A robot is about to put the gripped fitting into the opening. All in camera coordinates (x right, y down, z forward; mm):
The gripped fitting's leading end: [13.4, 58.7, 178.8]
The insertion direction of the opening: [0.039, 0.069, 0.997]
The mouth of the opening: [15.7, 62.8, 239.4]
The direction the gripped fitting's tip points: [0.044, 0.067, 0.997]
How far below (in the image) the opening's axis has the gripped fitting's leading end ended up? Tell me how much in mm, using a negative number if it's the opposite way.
0.2
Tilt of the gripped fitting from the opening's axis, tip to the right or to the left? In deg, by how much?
0 deg
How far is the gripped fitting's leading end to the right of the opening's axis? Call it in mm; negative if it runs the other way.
0.1
